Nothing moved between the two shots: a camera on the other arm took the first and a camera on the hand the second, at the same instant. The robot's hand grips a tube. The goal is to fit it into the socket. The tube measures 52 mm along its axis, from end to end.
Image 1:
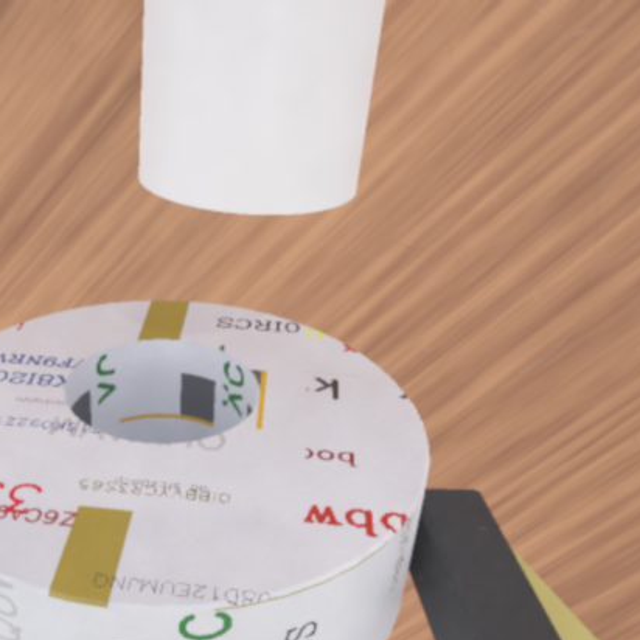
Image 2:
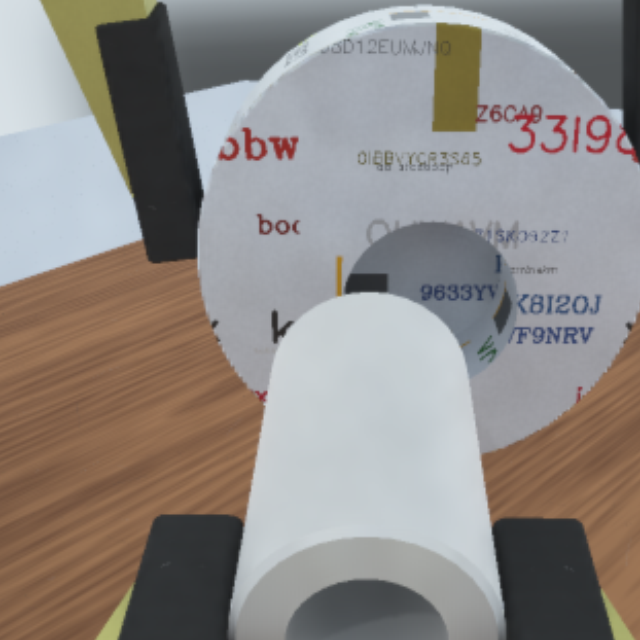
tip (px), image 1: (246, 180)
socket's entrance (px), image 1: (161, 386)
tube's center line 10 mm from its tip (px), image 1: (254, 91)
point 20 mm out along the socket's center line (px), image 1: (162, 250)
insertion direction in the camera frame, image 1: [0.00, 0.84, 0.54]
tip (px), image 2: (369, 383)
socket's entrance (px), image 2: (430, 308)
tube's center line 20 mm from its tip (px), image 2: (368, 463)
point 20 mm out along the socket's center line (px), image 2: (440, 358)
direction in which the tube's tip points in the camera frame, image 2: [0.01, -0.51, 0.86]
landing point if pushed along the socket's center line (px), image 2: (364, 304)
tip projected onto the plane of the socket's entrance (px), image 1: (234, 394)

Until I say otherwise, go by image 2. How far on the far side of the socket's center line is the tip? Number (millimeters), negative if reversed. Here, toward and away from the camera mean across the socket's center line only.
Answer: -2

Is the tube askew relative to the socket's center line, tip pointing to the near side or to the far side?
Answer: near side

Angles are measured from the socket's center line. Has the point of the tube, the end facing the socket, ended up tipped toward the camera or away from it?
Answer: Toward the camera

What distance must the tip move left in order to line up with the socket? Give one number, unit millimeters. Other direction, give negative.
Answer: -10
